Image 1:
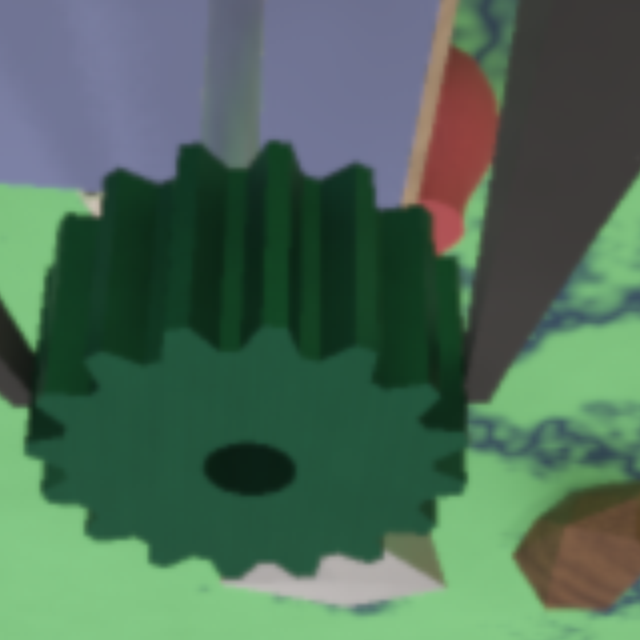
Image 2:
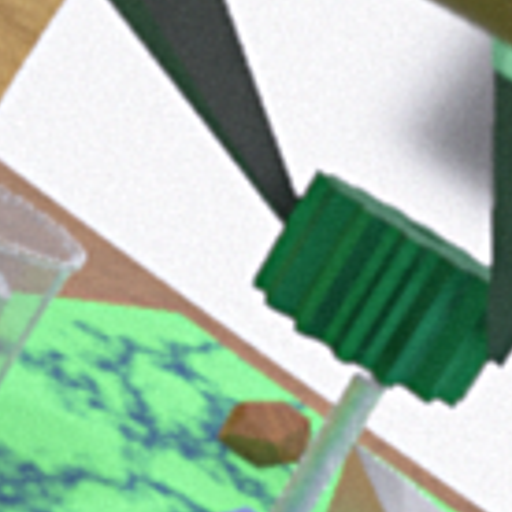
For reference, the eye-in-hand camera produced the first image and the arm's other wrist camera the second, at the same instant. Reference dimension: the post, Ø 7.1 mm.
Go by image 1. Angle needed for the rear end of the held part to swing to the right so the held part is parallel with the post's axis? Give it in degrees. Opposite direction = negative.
0
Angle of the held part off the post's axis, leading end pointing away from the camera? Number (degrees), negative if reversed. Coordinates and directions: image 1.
0
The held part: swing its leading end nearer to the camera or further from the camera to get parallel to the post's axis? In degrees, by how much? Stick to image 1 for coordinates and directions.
0 deg
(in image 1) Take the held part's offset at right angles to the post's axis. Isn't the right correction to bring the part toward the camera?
No
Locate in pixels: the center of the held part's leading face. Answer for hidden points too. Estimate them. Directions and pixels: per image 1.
[256, 296]
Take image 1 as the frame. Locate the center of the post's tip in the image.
[222, 289]
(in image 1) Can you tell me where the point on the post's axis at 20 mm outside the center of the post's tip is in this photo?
[215, 436]
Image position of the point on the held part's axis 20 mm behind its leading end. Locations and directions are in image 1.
[250, 452]
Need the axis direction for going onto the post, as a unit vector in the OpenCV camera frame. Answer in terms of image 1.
[-0.01, -0.88, 0.47]
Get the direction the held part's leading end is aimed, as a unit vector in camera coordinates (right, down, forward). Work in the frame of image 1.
[-0.01, -0.88, 0.48]
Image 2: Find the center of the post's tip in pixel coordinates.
[369, 382]
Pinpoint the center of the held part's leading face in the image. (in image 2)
[358, 338]
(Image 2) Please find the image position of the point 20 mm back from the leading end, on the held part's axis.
[418, 242]
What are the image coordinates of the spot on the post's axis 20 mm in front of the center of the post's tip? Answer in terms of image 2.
[427, 291]
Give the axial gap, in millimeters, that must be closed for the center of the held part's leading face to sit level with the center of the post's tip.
7.1 mm
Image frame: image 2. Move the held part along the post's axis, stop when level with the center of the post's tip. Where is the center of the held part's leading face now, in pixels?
[337, 372]
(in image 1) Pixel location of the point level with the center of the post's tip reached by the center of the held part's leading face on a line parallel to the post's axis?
[257, 245]
